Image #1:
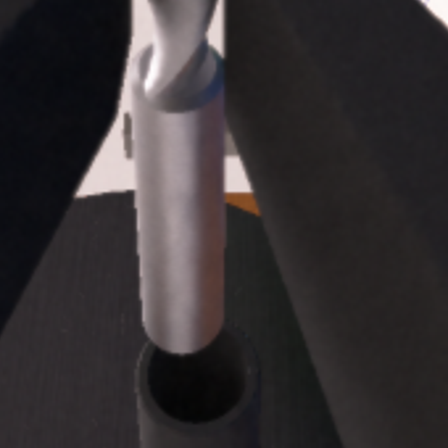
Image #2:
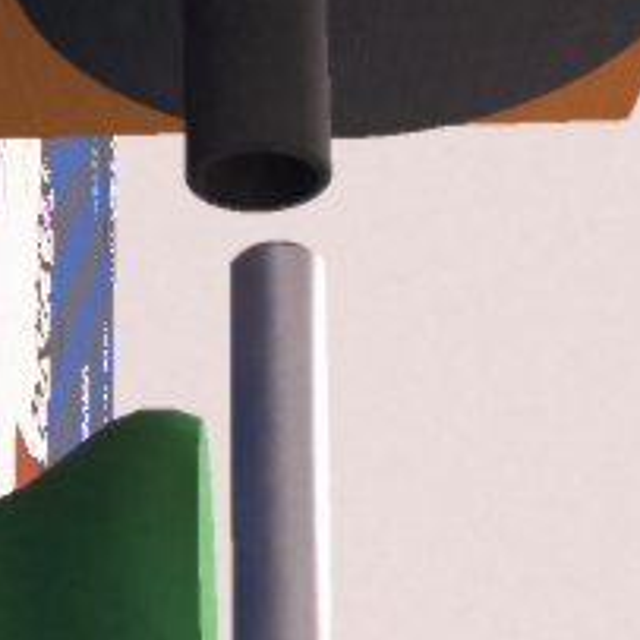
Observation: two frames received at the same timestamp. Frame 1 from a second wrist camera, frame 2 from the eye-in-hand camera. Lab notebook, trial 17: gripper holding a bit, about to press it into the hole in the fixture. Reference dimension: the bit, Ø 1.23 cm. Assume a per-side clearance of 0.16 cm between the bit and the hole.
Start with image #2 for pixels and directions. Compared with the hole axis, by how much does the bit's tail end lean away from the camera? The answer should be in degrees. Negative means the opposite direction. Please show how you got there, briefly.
If it were straight, the bit would be seen about 66° from end-on
It's seen about 63° from end-on
Its tail end leans 66 - 63 = 3° nearer to the camera, so its leading end points further from the camera
Answer: -3

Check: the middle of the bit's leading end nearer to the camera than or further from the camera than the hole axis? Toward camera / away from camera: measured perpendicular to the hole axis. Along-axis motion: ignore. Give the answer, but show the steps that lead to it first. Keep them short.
Image #2: leading end at [276, 258], hole at [258, 181]
Image #1: leading end at [183, 317], hole at [197, 371]
Let g be the gap along the axis, d the offset away from image #2's camera, and s the offset to the right in image #2
s ≈ 2.0 mm
In image #2 it looks 9.8 mm out along the axis: 0.89 g + 0.45 d = 9.8
In image #1 it looks 7.3 mm out along the axis: 0.51 g + 0.86 d + 0.05 s = 7.3
Solving: g = 9.7 mm, d = 2.6 mm
Answer: further

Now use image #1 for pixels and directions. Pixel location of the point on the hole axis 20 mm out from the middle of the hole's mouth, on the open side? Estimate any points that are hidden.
[194, 290]

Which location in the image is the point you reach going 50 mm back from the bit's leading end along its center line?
[178, 99]

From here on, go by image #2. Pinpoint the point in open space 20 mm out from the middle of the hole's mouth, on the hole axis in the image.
[263, 326]

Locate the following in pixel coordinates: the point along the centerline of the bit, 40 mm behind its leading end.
[280, 552]

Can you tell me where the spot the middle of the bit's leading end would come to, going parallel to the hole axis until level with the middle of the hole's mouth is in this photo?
[274, 189]

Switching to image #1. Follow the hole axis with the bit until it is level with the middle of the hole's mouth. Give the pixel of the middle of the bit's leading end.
[185, 355]
